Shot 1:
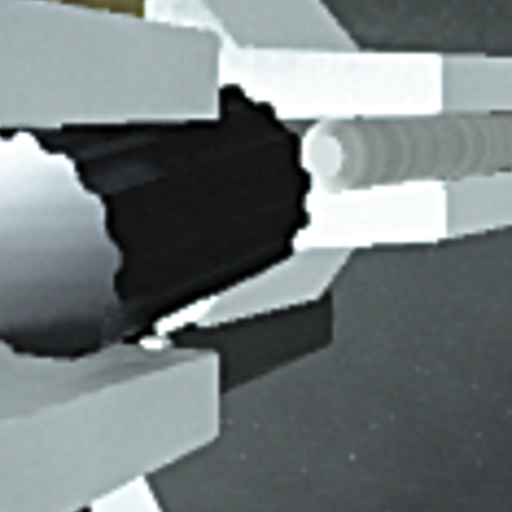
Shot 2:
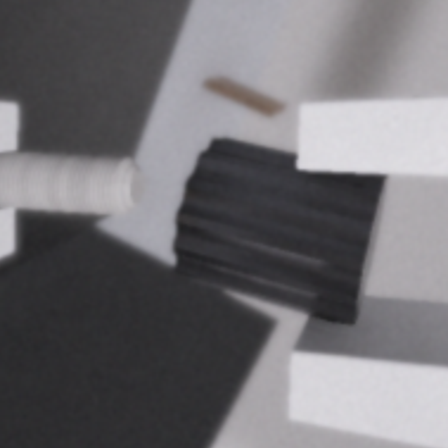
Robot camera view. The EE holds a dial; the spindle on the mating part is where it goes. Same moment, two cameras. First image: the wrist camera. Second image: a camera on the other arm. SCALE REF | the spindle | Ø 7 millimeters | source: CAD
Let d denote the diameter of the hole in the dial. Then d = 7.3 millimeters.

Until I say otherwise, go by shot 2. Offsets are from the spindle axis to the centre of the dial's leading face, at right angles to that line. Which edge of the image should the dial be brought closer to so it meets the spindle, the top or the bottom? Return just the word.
top
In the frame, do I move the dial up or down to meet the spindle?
up
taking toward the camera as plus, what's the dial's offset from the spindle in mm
+2 mm
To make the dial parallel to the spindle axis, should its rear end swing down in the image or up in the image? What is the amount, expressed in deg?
10° up
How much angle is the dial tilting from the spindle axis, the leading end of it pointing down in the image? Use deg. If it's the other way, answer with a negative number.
-10
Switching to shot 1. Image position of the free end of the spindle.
[323, 156]
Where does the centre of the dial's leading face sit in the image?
[231, 179]
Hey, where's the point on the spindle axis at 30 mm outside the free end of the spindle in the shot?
[33, 181]
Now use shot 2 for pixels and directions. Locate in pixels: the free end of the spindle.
[138, 187]
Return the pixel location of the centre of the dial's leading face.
[204, 205]
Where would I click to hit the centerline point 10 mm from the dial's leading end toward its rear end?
[287, 227]
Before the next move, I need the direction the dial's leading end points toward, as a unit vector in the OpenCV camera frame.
[-0.95, -0.20, 0.23]
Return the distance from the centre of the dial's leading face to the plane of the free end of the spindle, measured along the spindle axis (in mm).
9
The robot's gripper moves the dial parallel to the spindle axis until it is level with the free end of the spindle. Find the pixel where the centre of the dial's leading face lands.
[129, 201]
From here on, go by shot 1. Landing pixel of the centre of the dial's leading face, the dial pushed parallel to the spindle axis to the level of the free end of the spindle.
[304, 171]
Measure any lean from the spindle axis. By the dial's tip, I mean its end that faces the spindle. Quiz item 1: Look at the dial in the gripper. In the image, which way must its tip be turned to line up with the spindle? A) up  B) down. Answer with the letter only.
B
